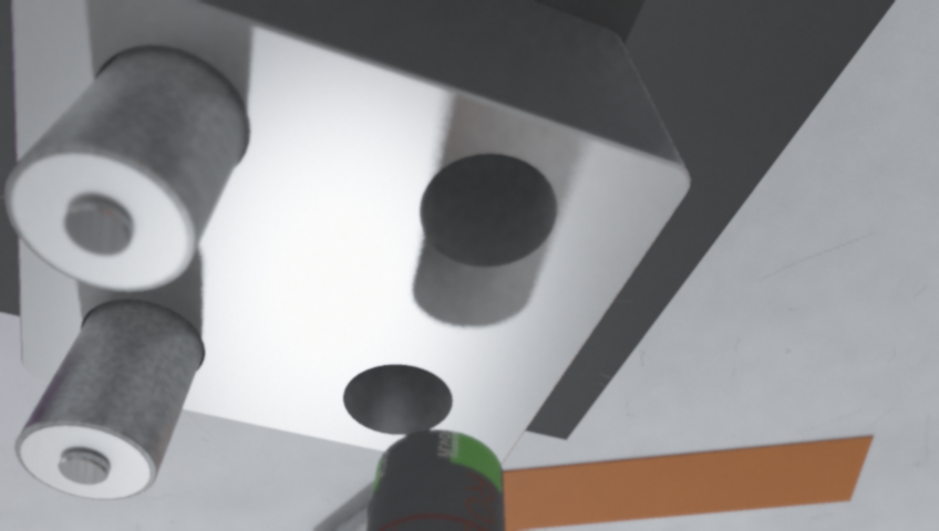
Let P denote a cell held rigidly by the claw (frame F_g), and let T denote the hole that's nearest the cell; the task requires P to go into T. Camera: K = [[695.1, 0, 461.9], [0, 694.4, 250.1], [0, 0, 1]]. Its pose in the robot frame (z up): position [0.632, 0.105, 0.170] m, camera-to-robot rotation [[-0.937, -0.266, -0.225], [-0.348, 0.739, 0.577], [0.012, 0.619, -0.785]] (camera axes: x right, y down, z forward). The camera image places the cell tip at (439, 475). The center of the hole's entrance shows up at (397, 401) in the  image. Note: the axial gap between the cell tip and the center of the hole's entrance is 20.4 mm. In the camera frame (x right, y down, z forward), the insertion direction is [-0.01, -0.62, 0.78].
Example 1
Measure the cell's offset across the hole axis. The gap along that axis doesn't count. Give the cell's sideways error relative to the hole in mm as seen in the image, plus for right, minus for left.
+7.2 mm

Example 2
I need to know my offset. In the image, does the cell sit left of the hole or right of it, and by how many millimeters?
Right of it, 7.2 mm

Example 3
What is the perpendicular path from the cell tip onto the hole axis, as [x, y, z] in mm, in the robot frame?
[4.4, 10.5, 0.0]

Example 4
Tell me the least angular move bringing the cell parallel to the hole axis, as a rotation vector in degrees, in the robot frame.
[-8, -5, 0]

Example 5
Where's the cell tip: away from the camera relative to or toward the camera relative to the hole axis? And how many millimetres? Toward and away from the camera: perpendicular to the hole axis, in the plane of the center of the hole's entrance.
Toward, 8.8 mm

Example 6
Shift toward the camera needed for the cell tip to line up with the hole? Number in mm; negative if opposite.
-8.8

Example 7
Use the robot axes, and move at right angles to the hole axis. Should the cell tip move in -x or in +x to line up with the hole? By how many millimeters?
+x, 4.4 mm

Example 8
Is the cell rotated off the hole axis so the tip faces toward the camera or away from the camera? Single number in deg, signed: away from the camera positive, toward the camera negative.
9.5

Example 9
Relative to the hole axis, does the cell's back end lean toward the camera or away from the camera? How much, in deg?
Toward, 9.5 degrees

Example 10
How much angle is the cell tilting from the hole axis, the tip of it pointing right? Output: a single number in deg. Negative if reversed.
2.5

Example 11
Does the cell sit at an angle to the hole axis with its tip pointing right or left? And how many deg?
Right, 2.5 degrees
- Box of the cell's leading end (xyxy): [376, 427, 503, 518]
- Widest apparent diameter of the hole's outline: 111 px
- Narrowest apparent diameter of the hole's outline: 71 px
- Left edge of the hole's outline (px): (342, 399)
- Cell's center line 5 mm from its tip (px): (438, 502)
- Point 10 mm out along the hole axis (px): (394, 449)
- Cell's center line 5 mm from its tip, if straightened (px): (439, 506)
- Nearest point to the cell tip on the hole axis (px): (389, 507)
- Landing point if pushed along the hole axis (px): (441, 368)
